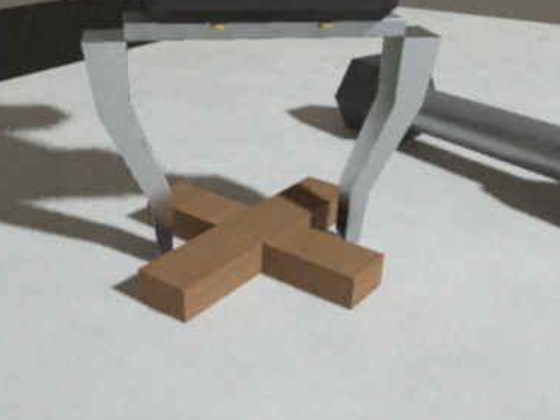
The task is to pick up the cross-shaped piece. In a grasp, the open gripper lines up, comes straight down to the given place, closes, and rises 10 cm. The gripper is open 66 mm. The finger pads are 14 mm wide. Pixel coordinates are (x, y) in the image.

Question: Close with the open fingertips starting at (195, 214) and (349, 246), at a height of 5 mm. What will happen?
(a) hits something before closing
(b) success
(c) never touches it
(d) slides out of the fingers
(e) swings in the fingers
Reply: a
